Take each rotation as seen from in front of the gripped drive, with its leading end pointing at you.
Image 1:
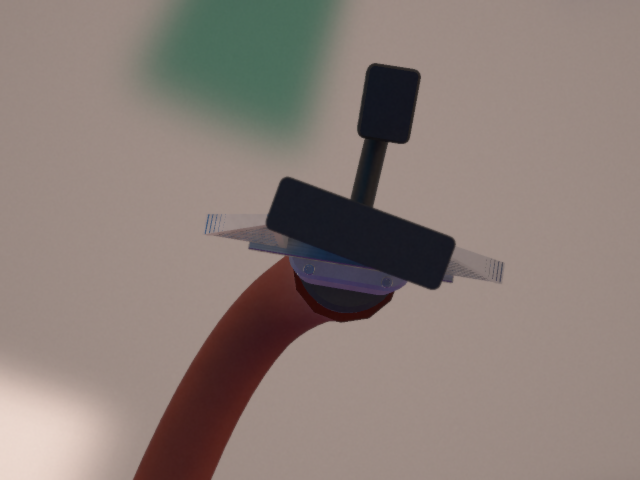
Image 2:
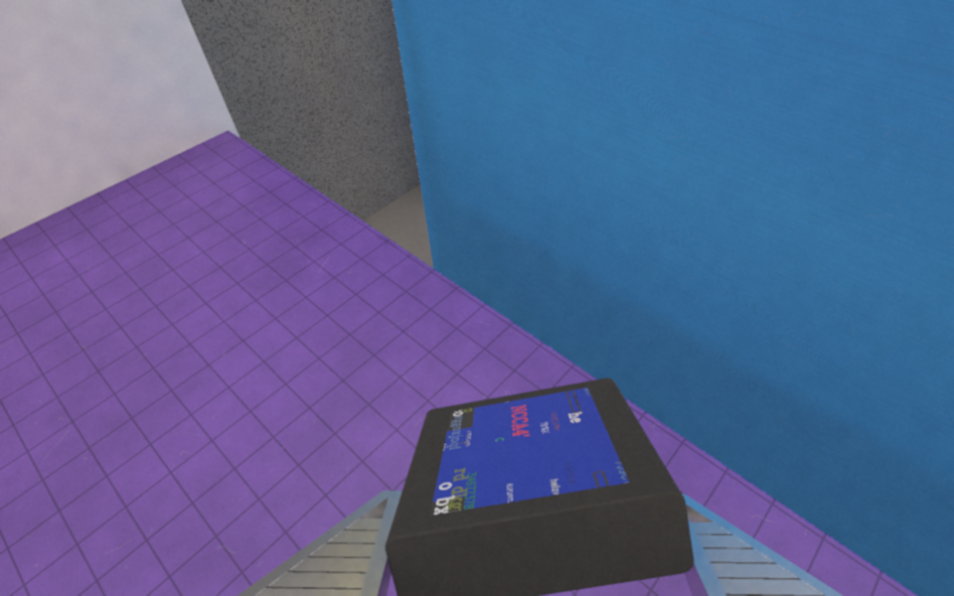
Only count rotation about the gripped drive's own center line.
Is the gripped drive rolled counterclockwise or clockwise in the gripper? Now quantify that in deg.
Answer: Clockwise, 11°
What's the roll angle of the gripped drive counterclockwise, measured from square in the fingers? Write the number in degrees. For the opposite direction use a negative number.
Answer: -11
